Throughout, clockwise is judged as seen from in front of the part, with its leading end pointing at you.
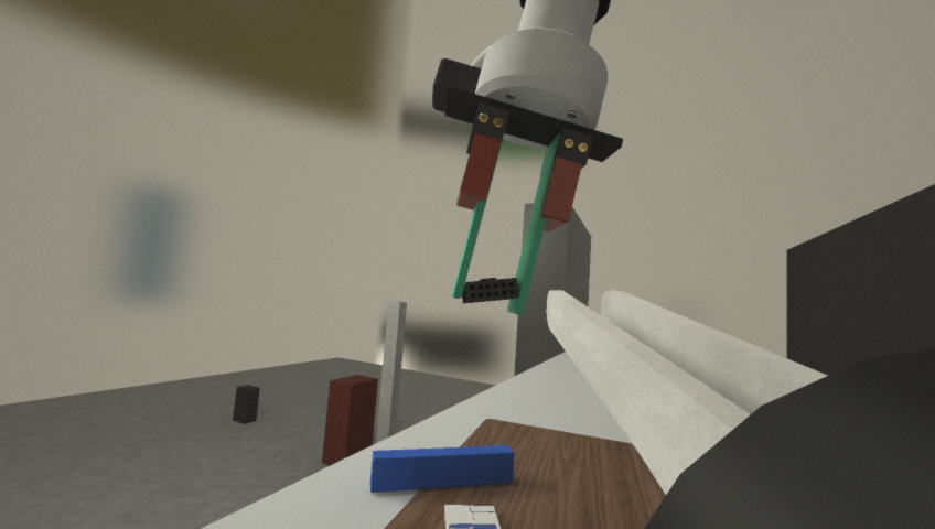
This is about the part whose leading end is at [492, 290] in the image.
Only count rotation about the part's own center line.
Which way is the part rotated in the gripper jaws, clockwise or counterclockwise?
counterclockwise
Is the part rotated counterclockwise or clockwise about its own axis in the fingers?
counterclockwise
